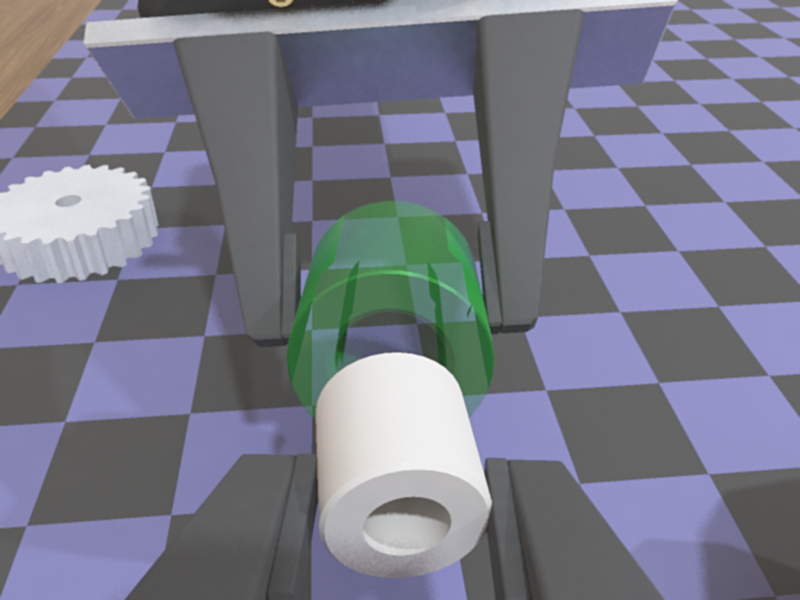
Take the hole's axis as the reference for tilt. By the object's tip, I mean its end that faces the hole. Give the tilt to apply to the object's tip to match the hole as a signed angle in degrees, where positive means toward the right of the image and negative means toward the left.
+7°
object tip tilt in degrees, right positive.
-7
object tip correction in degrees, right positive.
7
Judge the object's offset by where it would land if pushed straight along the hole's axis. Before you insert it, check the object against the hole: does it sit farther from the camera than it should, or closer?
Closer
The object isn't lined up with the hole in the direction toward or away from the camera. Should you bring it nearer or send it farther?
Farther
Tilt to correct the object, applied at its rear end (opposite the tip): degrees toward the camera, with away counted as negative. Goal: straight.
8°
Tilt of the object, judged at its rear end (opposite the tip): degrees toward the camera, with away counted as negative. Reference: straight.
-8°
